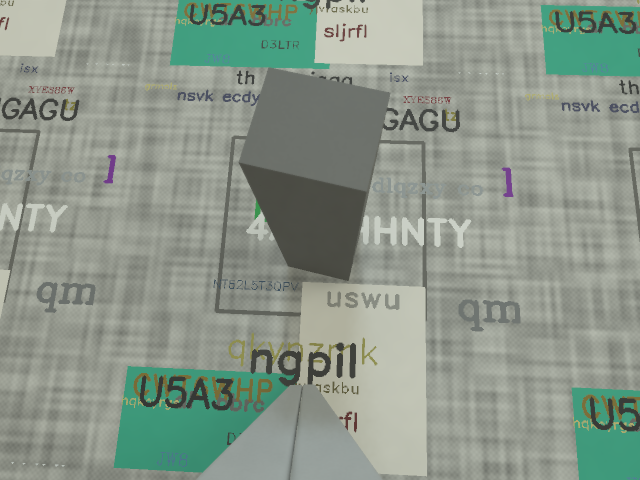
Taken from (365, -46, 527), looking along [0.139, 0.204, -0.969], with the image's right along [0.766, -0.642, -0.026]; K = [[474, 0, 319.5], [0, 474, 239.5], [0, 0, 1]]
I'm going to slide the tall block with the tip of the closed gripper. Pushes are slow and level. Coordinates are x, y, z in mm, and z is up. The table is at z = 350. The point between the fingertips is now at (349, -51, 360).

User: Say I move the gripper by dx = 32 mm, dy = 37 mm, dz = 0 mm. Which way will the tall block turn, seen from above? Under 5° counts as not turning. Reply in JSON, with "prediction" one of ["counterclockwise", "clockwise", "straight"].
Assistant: {"prediction": "clockwise"}

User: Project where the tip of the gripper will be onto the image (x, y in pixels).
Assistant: (307, 257)

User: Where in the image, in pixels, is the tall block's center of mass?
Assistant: (321, 209)

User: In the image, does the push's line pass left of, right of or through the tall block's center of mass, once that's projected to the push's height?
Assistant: Left of it

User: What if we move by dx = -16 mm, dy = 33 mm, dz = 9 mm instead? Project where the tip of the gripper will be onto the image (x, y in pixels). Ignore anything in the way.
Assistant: (200, 355)

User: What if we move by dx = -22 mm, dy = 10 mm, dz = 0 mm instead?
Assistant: (232, 424)

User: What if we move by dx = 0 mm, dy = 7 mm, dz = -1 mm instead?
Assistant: (290, 384)

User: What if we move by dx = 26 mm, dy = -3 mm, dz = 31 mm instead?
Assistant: (377, 357)
